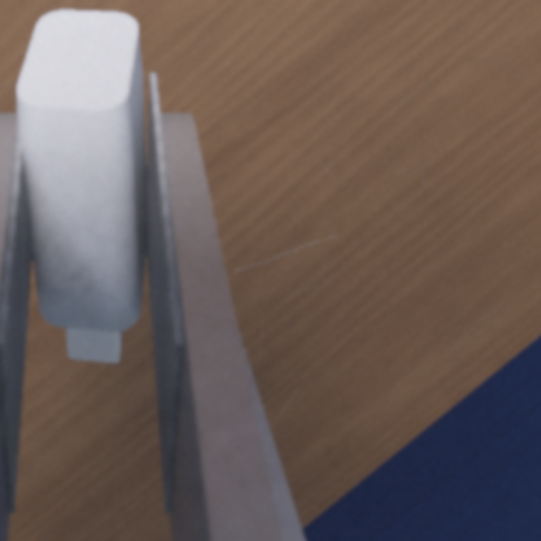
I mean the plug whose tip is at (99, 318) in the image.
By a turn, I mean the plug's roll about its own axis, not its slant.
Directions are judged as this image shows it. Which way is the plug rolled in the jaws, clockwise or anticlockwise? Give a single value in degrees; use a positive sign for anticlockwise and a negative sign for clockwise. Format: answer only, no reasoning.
-8
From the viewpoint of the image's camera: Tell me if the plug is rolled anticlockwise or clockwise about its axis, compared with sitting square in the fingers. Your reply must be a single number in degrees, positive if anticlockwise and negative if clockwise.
-8
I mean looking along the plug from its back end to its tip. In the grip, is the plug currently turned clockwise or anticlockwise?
clockwise
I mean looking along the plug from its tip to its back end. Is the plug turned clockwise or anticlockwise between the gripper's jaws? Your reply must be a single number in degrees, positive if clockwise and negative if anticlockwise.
-8
